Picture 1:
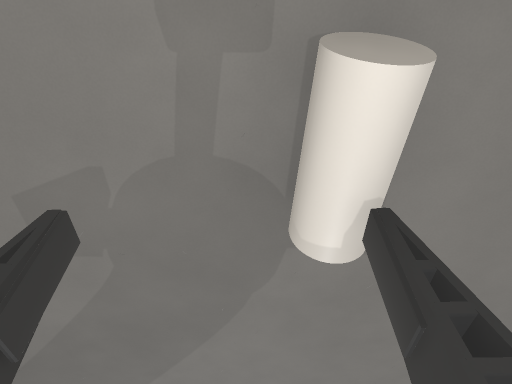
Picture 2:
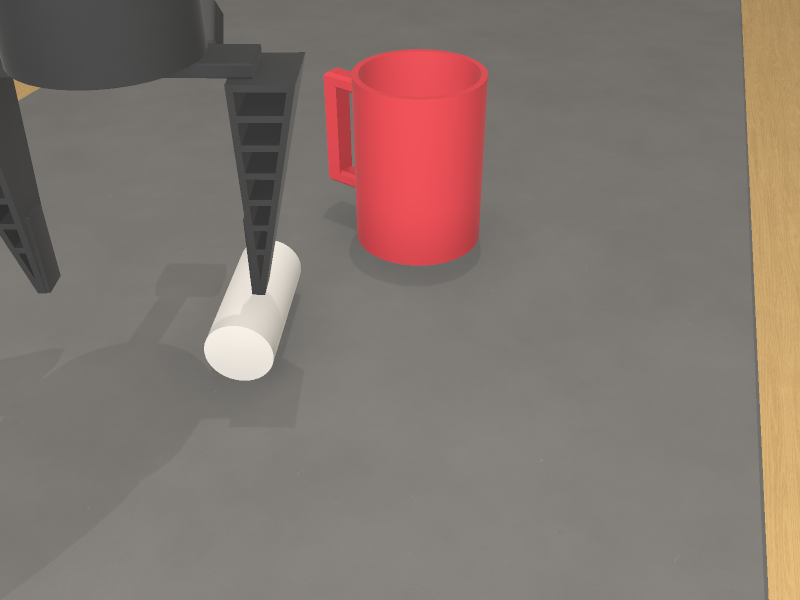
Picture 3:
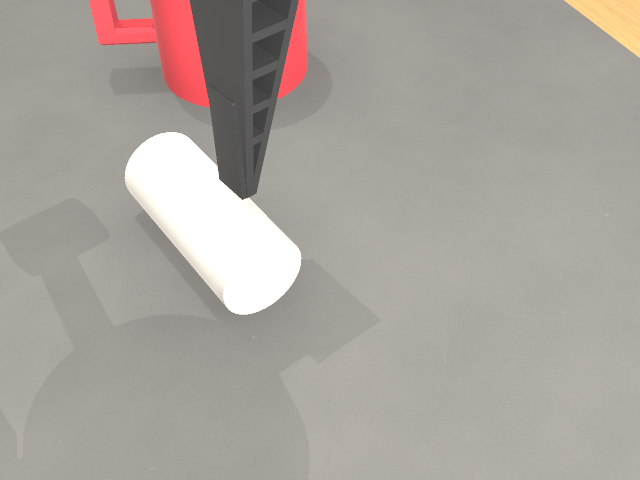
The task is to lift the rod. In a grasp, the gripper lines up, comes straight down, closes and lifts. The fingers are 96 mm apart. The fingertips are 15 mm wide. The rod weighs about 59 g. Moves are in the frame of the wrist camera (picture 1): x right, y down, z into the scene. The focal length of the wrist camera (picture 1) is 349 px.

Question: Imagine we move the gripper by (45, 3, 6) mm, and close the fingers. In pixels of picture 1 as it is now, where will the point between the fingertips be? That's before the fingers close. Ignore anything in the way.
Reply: (351, 233)

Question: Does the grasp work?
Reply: No
